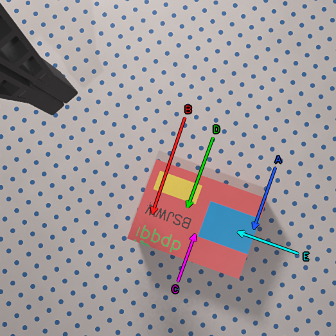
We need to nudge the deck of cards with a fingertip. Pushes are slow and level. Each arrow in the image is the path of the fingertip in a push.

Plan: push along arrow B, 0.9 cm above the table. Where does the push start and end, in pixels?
From [184, 118] to [152, 212]

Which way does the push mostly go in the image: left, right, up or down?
down

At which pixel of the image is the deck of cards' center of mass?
[199, 218]

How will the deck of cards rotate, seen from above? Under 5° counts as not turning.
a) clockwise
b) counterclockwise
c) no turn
b
